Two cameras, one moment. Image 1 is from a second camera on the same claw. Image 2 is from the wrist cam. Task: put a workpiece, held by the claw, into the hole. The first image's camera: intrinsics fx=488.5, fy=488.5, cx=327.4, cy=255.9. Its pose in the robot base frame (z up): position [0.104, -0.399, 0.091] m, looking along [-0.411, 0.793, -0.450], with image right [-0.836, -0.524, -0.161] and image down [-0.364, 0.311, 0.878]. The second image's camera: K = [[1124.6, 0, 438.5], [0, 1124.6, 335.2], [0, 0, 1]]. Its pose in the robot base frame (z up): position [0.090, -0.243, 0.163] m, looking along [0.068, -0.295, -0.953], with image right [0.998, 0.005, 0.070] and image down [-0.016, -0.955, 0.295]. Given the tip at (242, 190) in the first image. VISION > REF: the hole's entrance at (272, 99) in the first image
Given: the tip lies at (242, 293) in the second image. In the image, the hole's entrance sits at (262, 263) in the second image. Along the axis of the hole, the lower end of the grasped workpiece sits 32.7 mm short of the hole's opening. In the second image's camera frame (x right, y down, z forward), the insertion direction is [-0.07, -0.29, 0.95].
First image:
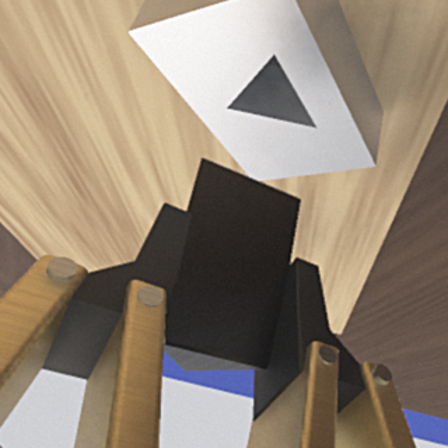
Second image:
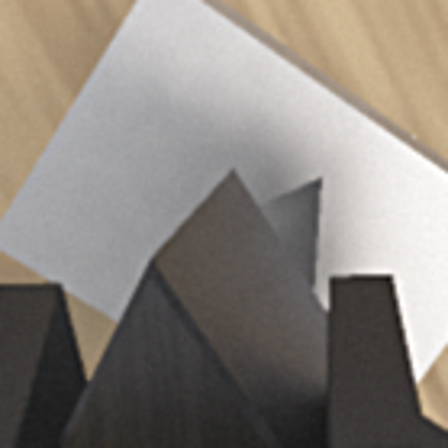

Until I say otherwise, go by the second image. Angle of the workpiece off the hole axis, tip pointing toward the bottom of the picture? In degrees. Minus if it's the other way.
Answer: -0.7
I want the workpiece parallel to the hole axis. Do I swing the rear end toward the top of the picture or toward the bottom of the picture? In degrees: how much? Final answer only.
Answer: 0.7° up
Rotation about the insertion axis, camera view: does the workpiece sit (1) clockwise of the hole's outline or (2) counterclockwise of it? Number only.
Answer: 2
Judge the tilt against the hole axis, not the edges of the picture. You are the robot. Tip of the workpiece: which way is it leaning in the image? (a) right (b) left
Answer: a
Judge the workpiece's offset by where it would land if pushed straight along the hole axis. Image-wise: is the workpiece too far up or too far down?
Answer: Too far up
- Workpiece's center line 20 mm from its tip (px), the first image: (228, 252)
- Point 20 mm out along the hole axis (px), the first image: (258, 149)
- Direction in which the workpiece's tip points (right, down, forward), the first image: [0.11, -0.89, 0.44]
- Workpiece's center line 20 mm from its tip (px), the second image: (217, 339)
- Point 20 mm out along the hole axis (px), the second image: (251, 295)
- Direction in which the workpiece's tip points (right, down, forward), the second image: [-0.02, -0.31, 0.95]
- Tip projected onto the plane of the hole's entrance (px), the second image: (261, 240)
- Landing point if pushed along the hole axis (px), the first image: (267, 105)
